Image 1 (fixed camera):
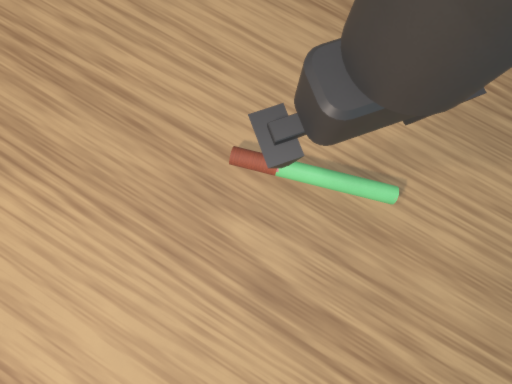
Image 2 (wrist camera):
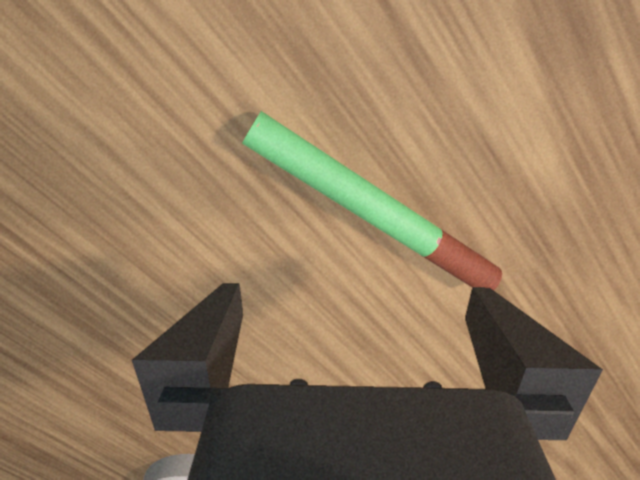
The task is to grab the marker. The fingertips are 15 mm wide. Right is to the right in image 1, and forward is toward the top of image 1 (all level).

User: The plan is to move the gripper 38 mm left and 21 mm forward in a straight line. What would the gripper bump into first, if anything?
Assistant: Nothing
